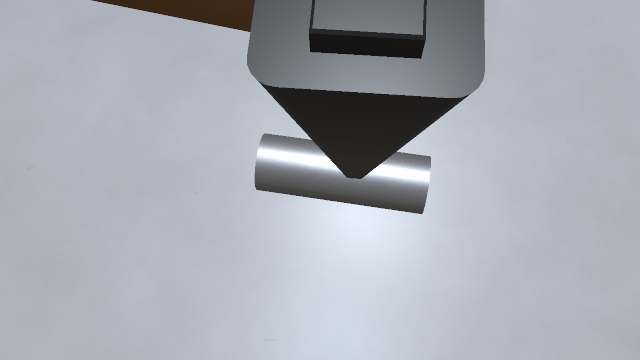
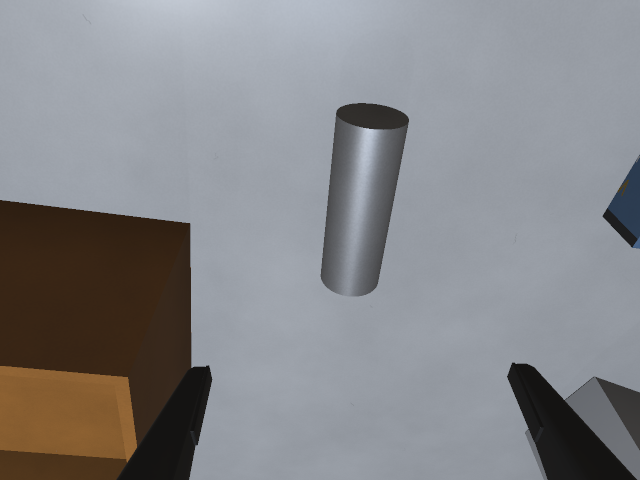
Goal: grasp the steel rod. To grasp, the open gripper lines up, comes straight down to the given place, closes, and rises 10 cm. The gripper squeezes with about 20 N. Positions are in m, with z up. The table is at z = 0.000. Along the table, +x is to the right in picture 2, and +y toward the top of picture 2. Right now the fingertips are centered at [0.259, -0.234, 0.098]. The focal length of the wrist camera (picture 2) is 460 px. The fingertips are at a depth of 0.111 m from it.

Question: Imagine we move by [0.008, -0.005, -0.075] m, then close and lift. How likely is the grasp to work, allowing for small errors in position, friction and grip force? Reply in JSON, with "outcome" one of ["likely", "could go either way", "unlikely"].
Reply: {"outcome": "unlikely"}

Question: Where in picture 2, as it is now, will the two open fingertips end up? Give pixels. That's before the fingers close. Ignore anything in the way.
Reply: [269, 220] and [458, 218]

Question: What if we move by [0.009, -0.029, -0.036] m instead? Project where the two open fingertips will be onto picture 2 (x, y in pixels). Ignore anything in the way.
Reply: [267, 342] and [477, 340]

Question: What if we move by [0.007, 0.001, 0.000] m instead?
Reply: [240, 368] and [540, 366]

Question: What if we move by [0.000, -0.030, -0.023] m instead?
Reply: [237, 374] and [461, 372]
